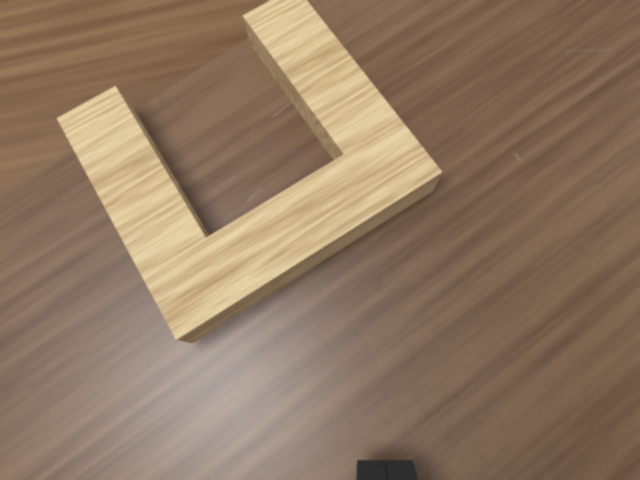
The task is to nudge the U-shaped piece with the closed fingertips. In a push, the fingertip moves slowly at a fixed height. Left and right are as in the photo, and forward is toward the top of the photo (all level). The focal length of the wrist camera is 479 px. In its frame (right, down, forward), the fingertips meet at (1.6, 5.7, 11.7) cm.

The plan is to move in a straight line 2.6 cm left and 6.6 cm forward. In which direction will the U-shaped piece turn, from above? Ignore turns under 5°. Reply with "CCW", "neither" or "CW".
neither

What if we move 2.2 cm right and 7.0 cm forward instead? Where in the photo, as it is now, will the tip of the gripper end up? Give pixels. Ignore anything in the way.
(455, 205)
